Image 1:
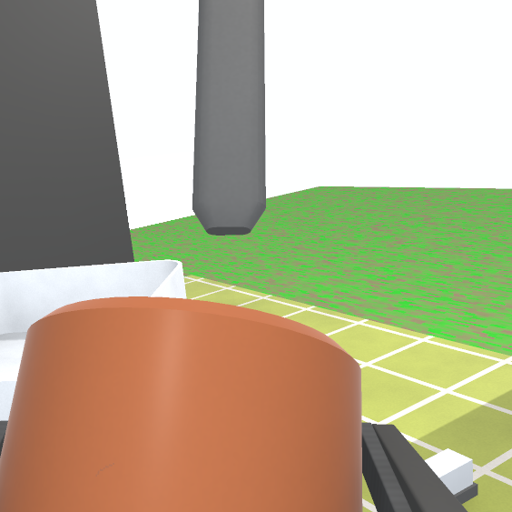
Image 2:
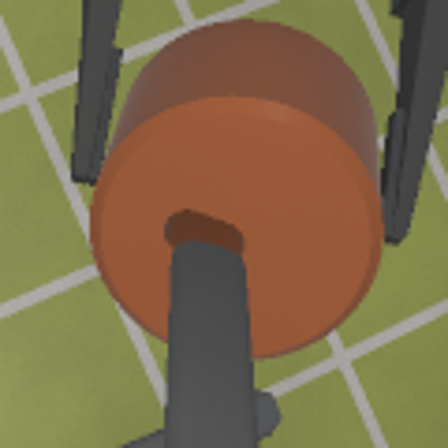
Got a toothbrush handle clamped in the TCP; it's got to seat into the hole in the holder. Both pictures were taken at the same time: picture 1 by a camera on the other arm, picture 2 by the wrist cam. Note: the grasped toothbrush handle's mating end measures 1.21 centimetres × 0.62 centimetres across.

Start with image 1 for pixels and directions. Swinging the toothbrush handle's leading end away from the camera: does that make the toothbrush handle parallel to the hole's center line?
No
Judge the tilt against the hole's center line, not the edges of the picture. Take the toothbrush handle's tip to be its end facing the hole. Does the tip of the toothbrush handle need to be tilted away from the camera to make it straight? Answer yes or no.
no
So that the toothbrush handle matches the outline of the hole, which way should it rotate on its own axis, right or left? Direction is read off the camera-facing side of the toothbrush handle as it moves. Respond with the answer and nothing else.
Left
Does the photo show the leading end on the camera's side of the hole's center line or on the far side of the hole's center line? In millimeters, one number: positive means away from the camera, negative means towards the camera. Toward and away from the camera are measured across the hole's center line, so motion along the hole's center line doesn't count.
-6.9
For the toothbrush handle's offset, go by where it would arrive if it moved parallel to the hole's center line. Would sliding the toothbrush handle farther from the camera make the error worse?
No
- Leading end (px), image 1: (228, 231)
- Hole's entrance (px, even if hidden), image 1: (222, 353)
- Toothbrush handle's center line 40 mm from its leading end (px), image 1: (230, 28)
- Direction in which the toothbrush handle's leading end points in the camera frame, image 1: [-0.06, 0.95, -0.31]
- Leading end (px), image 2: (208, 253)
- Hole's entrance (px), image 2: (204, 238)
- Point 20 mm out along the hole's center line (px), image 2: (194, 293)
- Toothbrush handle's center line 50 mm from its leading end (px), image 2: (210, 406)
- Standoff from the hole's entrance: 18.6 mm
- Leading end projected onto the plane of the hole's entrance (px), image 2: (216, 204)
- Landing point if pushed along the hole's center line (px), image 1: (218, 341)
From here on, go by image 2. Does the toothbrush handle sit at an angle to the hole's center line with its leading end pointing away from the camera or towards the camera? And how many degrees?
Away, 5°
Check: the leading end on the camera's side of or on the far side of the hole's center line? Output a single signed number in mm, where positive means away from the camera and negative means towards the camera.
-6.8
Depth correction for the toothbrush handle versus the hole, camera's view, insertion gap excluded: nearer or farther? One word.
farther
